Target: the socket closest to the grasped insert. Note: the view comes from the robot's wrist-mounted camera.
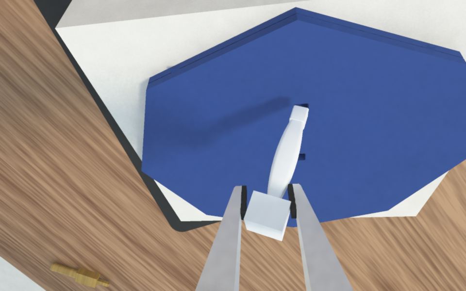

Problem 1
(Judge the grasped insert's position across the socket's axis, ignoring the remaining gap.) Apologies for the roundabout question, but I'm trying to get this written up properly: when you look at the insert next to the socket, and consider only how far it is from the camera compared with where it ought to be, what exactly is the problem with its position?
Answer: It's too close to the camera

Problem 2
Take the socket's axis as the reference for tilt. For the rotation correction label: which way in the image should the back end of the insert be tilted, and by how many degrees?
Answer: Right, 19.2°

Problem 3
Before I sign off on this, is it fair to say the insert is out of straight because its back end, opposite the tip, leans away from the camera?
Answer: Yes
